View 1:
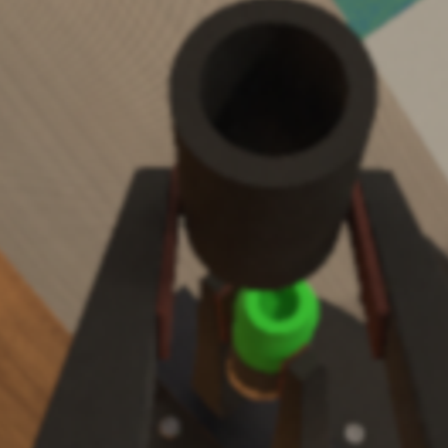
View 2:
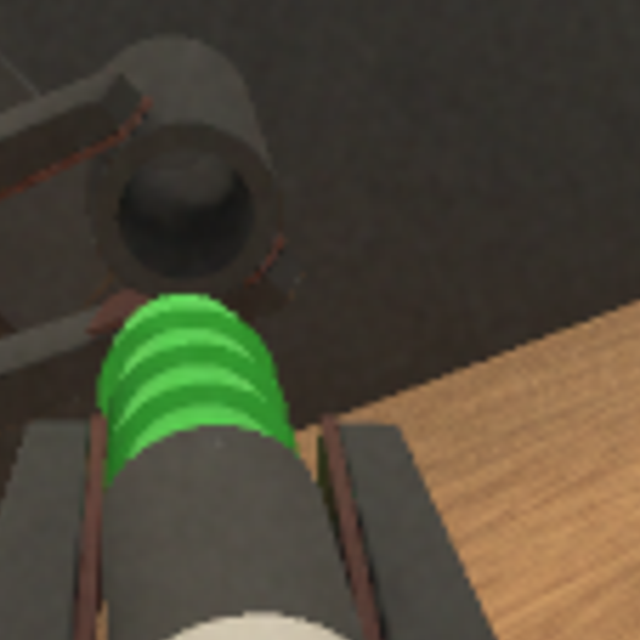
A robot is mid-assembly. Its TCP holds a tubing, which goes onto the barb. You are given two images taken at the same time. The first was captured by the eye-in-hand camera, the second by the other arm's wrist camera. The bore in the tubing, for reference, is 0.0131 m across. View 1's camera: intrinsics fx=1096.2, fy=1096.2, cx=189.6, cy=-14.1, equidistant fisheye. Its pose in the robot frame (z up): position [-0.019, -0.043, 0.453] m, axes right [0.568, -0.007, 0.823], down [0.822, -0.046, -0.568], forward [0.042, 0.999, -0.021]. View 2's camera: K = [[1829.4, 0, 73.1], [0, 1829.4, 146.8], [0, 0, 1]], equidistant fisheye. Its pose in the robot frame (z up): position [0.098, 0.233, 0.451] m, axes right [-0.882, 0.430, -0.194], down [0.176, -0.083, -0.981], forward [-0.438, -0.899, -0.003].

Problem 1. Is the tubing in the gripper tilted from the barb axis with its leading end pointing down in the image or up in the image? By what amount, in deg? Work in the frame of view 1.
Down, 1 deg
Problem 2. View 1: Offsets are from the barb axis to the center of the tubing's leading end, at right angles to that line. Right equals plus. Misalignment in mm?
-3.9 mm
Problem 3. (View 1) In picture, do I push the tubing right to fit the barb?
Yes
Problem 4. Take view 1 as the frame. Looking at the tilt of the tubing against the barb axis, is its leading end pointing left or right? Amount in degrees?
Right, 1 deg
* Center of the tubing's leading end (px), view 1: (262, 216)
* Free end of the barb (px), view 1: (279, 301)
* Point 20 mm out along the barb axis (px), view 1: (286, 266)
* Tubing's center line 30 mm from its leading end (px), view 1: (271, 110)
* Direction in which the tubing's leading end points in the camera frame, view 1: [0.03, 0.51, 0.86]
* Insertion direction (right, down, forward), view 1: [0.02, 0.49, 0.87]
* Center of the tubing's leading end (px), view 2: (185, 215)
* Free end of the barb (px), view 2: (181, 356)
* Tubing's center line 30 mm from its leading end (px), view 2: (171, 127)
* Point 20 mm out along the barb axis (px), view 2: (165, 263)
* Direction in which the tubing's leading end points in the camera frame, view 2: [0.00, 0.29, -0.96]
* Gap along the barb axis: 39.7 mm
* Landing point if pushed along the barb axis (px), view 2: (224, 384)
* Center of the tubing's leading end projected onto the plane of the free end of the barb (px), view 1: (252, 296)
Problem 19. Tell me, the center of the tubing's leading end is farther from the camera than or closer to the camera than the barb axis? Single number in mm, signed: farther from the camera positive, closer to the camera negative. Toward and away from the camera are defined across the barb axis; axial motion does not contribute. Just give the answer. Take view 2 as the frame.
+3.0
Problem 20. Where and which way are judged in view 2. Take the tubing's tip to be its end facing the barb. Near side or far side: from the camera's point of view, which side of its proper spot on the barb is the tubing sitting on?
Far side
